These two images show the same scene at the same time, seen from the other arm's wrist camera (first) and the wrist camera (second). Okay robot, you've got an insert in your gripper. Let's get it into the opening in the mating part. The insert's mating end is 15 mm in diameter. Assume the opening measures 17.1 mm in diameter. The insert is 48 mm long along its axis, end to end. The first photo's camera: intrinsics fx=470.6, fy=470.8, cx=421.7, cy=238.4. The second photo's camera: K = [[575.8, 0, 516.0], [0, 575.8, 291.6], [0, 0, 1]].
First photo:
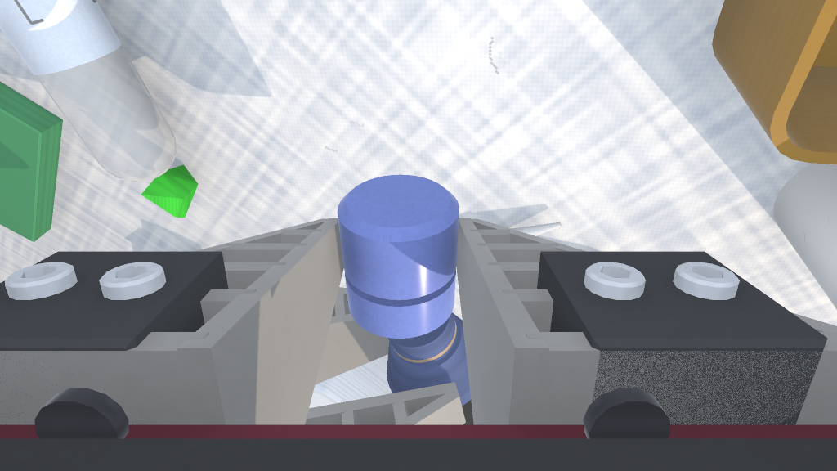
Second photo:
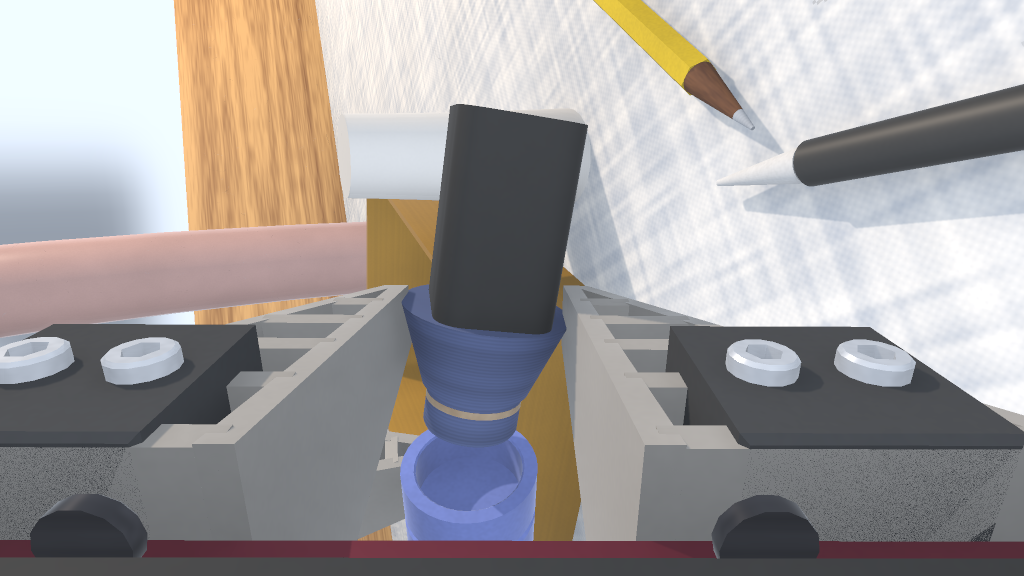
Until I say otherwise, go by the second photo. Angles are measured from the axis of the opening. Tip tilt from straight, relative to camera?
15.1° toward the camera.

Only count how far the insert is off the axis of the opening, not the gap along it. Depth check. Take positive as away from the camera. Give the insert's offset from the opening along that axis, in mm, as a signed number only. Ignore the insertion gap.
+3.2

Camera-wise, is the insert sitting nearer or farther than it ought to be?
farther

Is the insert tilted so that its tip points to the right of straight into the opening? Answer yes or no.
no

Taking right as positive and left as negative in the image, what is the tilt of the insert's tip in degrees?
-8.8°
